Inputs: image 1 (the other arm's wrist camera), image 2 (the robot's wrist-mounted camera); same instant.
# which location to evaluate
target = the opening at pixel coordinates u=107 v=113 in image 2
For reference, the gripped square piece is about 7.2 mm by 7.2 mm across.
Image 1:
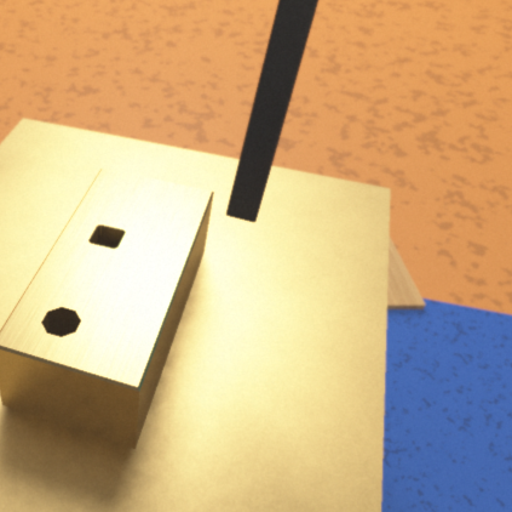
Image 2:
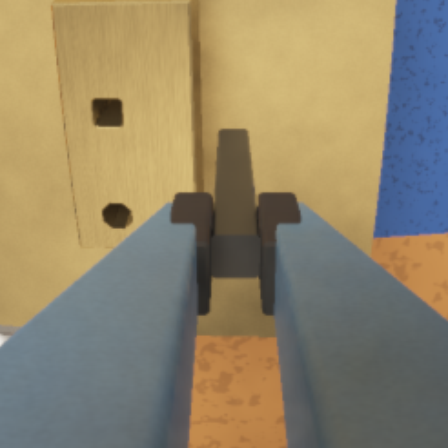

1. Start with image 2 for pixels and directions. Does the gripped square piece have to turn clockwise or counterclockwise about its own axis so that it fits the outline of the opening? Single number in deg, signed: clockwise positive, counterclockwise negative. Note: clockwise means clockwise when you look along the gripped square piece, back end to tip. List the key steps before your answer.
Across its tip, its midline runs from [218, 143] to [248, 143]
Matched to the opening, that would run from [218, 143] to [248, 143]
So it's rolled about 0°
=> 0
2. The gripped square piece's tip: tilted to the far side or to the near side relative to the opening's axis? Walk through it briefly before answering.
If it were straight, the gripped square piece would be seen about 26° from end-on
It's seen about 15° from end-on
Its back end leans 26 - 15 = 11° to the near side, so its tip points to the far side
=> far side
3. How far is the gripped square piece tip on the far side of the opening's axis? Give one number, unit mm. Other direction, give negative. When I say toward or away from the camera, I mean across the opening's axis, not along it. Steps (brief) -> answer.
Image 2: tip at [233, 143], opening at [107, 113]
Image 1: tip at [242, 212], opening at [107, 236]
Let g be the gap along the axis, d the offset away from image 2's camera, and s the offset to the right in image 2
s ≈ 32.3 mm
In image 2 it looks -6.5 mm out along the axis: 0.45 g + 0.88 d - 0.18 s = -6.5
In image 1 it looks 5.8 mm out along the axis: 0.75 g - 0.53 d - 0.39 s = 5.8
Solving: g = 17.6 mm, d = -9.8 mm
=> -9.8
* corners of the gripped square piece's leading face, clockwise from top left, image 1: [229, 202], [259, 209], [255, 223], [224, 215]
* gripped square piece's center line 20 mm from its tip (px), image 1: [263, 132]
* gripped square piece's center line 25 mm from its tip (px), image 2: [234, 175]
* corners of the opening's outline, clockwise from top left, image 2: [91, 98], [121, 98], [123, 127], [93, 126]
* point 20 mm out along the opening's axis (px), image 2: [90, 146]
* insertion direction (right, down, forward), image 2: [0.04, -0.45, 0.89]
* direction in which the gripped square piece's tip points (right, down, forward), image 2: [0.00, -0.27, 0.96]
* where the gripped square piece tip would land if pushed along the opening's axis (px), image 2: [235, 114]
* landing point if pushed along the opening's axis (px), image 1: [231, 266]
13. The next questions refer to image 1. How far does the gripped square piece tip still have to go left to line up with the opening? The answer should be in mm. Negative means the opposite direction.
33.1
